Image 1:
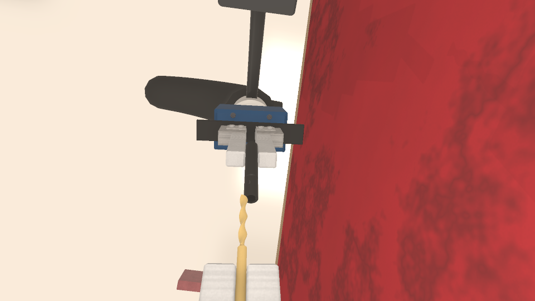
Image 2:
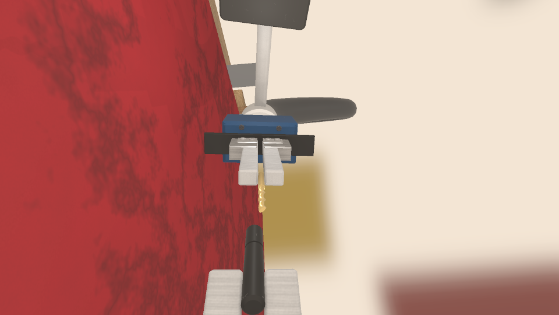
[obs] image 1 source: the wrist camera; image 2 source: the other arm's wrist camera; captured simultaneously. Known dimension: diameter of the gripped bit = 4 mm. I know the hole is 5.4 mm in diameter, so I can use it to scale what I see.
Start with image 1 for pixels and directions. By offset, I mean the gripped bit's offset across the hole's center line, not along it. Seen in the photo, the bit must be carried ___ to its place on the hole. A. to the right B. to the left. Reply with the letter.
A
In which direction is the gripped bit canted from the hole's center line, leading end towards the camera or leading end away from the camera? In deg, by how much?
0°
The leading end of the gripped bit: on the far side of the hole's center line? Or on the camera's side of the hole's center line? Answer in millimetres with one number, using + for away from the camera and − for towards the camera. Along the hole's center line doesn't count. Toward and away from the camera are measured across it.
-9
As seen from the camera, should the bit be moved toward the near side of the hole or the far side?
far
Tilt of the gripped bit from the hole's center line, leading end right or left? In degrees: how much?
0°
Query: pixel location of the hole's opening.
(251, 198)
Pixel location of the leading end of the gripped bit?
(244, 196)
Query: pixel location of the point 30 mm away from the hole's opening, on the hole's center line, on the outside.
(250, 246)
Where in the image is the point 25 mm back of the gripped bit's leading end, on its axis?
(242, 238)
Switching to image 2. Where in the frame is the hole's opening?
(254, 232)
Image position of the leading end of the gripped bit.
(262, 209)
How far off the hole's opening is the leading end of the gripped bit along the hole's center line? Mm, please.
7 mm
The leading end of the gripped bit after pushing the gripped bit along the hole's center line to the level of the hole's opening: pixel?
(262, 216)
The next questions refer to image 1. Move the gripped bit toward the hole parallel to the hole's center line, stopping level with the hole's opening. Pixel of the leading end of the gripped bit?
(244, 187)
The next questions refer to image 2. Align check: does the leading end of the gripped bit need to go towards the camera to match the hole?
no
